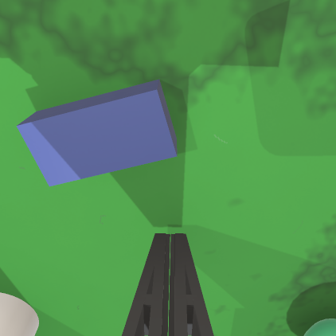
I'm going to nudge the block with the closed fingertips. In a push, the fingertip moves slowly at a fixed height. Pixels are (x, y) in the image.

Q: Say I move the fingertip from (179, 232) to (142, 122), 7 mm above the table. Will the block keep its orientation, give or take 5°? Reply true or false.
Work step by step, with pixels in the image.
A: In the image, it goes mostly up.
The center of mass is at (104, 133).
The push's line passes right of the center of mass.
Pushing up, right of the center of mass, turns it counterclockwise.
Answer: false
